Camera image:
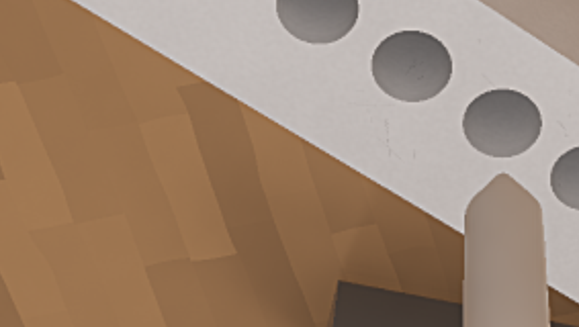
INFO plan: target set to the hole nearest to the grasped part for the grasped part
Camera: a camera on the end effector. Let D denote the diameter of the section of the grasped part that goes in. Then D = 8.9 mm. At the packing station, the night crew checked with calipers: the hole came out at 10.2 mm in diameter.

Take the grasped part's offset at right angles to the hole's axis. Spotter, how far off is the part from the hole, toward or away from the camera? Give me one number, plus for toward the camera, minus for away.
+4 mm
